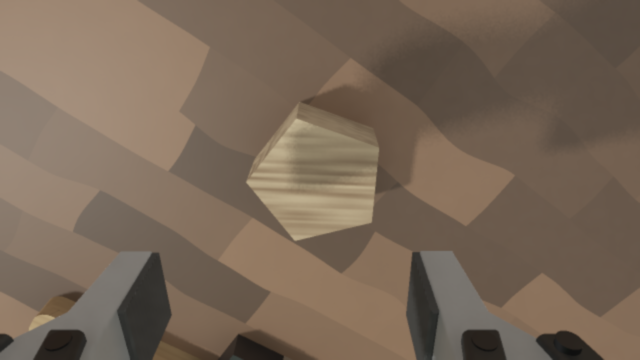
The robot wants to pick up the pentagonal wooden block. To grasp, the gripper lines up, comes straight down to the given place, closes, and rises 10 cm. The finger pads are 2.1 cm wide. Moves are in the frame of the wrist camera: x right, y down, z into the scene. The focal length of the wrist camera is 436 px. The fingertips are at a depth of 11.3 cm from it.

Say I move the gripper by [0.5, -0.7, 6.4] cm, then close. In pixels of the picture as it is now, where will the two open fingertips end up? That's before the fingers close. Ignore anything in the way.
[233, 230] and [387, 230]

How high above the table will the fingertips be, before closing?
0.6 cm

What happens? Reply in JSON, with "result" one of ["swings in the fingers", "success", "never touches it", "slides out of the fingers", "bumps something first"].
{"result": "slides out of the fingers"}

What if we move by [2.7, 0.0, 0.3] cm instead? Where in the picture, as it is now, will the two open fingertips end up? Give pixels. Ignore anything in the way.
[270, 281] and [506, 281]

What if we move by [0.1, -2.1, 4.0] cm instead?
[209, 197] and [388, 197]

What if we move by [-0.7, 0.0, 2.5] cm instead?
[170, 265] and [369, 265]

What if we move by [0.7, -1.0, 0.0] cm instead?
[191, 246] and [433, 246]
